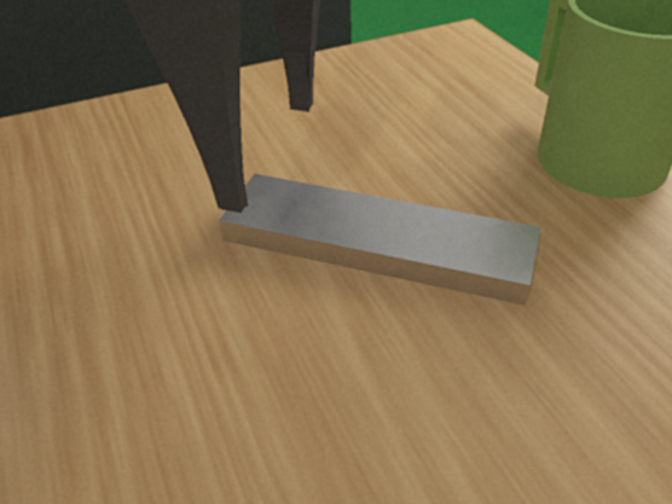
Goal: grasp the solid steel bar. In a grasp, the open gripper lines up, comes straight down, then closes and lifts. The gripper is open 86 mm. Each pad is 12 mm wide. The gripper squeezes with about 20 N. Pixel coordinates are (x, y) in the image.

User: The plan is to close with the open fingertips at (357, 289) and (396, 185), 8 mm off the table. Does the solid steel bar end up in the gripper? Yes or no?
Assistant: Yes
